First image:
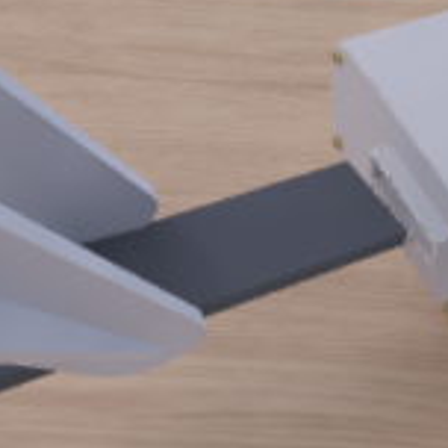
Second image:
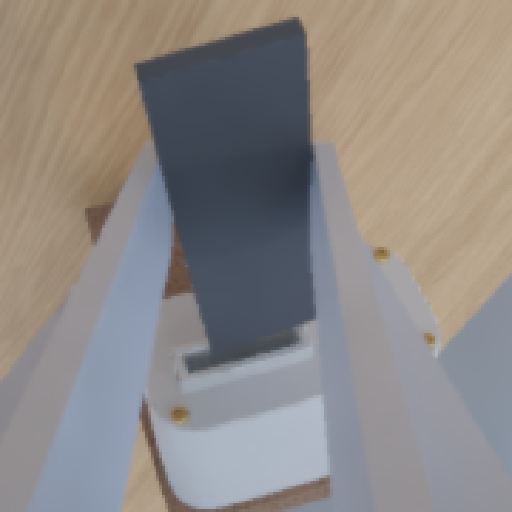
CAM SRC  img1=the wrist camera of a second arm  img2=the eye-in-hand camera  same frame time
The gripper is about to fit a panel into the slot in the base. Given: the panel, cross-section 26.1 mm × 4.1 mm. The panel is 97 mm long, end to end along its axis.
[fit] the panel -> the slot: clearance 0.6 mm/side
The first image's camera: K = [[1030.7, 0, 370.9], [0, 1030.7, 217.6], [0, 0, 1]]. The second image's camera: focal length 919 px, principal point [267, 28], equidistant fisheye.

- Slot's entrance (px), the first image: [399, 209]
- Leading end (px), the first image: [376, 201]
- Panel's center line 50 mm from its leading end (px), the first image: [172, 270]
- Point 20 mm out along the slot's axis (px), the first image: [318, 237]
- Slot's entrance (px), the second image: [241, 348]
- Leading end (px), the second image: [262, 329]
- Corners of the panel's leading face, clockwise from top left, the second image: [207, 339], [312, 304], [318, 319], [212, 354]
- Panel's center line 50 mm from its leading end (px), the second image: [245, 216]
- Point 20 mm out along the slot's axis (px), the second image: [238, 299]
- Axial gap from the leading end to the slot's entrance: 3.1 mm
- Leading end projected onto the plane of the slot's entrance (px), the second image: [263, 336]
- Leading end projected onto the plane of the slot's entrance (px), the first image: [388, 197]

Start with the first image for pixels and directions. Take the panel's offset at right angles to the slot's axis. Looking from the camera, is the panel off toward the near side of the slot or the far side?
Far side

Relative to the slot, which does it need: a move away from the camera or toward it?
toward

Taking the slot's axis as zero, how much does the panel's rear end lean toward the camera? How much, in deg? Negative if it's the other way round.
8

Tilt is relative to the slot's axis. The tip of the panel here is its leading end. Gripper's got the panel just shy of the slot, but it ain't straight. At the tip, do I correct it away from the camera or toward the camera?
Toward

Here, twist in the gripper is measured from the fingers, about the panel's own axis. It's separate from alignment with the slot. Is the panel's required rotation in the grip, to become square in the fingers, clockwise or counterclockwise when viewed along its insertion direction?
Clockwise

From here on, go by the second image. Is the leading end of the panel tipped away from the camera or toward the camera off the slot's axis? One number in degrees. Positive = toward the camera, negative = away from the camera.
-8

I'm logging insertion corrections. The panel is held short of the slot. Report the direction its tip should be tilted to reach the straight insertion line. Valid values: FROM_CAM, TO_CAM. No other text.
TO_CAM

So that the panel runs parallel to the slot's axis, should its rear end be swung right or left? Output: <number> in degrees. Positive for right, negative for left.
4

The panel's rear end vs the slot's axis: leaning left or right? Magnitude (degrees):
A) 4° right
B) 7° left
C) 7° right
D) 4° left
D
